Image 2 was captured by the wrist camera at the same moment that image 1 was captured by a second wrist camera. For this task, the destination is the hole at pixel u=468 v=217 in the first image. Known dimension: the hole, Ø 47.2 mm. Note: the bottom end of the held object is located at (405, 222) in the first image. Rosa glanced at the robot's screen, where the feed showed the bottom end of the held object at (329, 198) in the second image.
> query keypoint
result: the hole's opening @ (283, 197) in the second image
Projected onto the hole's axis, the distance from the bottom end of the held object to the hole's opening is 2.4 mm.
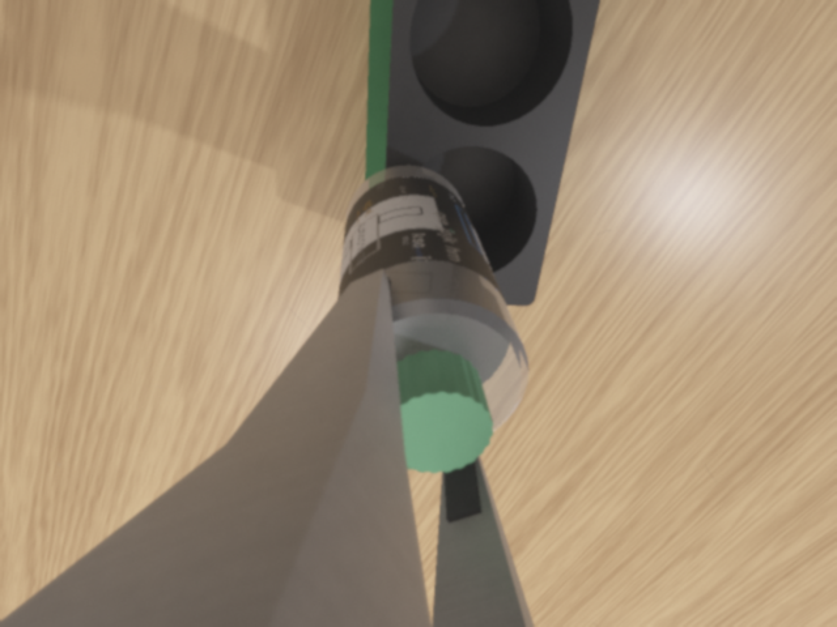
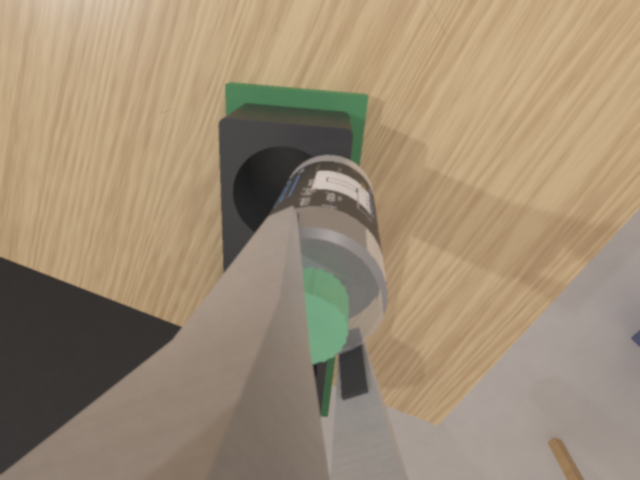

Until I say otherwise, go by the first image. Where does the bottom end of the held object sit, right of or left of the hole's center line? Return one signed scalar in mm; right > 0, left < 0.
-21.0

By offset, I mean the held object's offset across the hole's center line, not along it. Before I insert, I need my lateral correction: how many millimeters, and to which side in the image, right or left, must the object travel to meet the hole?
21.0 mm, right

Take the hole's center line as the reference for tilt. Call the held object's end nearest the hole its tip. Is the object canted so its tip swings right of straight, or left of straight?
Left

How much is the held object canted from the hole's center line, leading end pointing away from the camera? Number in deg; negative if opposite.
-3

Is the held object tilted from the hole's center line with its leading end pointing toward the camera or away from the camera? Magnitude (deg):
toward, 3°
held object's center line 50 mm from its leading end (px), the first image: (417, 298)
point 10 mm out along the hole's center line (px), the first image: (471, 227)
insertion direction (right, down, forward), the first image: [-0.04, -0.50, 0.86]
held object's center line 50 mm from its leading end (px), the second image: (320, 243)
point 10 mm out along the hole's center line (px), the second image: (280, 205)
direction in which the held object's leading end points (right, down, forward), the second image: [0.08, -0.41, 0.91]
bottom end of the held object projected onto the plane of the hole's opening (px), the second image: (329, 196)
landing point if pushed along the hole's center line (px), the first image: (405, 220)
